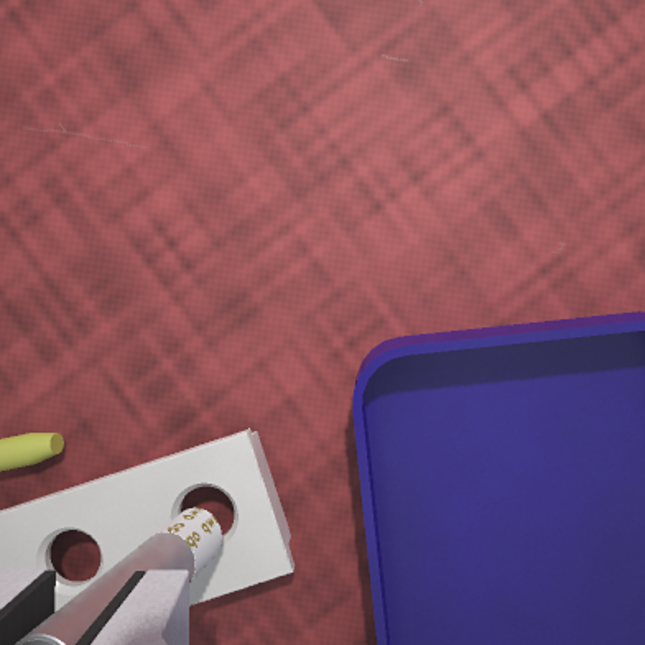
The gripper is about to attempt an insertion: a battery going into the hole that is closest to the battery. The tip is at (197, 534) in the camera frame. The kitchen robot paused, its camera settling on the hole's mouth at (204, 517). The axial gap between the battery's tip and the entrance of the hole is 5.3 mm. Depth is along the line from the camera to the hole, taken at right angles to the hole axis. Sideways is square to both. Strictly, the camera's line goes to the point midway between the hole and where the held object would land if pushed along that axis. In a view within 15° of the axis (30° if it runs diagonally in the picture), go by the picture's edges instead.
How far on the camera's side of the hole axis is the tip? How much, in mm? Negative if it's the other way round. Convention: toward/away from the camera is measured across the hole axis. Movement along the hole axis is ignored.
-1.7

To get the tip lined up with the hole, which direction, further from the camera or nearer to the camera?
nearer

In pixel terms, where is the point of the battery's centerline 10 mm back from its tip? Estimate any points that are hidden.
(176, 554)

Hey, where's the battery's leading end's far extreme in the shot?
(181, 556)

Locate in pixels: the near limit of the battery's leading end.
(212, 513)

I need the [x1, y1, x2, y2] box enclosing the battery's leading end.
[172, 507, 222, 562]

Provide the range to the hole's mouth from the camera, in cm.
15.4 cm

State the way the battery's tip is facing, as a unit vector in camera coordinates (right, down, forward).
[0.14, 0.06, 0.99]

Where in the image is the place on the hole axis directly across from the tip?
(197, 527)

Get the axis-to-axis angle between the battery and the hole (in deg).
8°
